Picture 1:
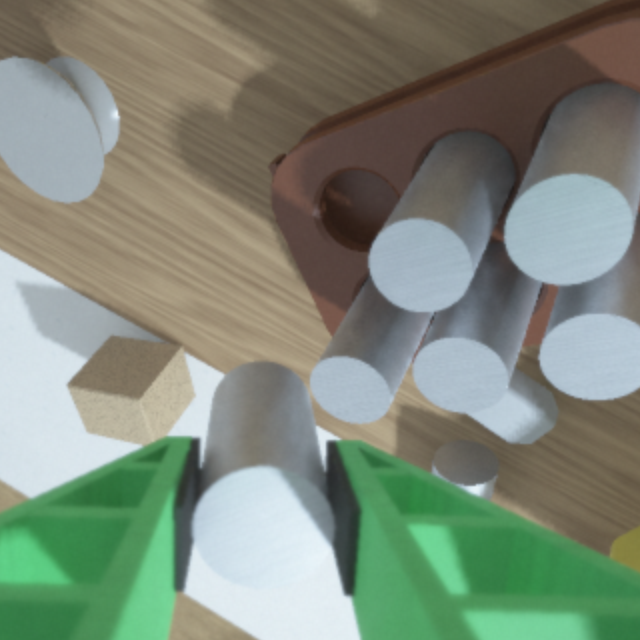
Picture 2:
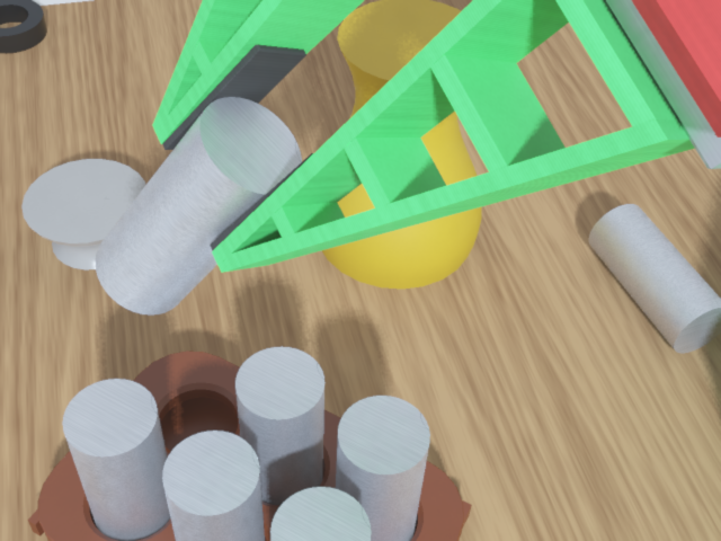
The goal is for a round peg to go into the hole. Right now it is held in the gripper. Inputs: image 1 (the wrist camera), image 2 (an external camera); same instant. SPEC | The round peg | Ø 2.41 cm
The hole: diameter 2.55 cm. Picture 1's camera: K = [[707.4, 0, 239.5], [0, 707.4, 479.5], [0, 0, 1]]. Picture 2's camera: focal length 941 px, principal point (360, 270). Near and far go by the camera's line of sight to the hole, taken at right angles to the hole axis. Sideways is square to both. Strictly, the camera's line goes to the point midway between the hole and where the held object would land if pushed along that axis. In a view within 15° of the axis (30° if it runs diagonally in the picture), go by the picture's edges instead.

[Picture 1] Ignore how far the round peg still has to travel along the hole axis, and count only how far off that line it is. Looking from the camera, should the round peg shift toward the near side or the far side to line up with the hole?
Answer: Near side
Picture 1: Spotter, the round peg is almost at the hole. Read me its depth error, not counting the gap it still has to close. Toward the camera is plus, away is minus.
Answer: -7.1 mm
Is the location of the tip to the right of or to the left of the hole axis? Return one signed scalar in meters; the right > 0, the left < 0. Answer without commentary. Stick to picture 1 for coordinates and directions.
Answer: 0.0068
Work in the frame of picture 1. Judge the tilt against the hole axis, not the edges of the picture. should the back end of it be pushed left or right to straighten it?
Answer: left
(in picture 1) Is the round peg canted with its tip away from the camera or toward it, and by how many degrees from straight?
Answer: Tip away from the camera, 31°
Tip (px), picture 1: (261, 409)
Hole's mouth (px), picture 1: (358, 215)
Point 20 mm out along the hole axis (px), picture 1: (334, 249)
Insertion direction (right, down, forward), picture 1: [0.42, -0.70, 0.58]
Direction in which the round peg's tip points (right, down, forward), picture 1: [0.02, -0.46, 0.89]
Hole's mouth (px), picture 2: (197, 419)
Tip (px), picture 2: (142, 271)
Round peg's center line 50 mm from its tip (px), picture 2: (237, 161)
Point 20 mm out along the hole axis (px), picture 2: (191, 382)
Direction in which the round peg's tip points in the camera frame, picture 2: [-0.56, 0.46, 0.68]
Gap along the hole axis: 0.0775 m
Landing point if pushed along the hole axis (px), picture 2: (174, 440)
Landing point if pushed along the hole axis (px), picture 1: (365, 245)
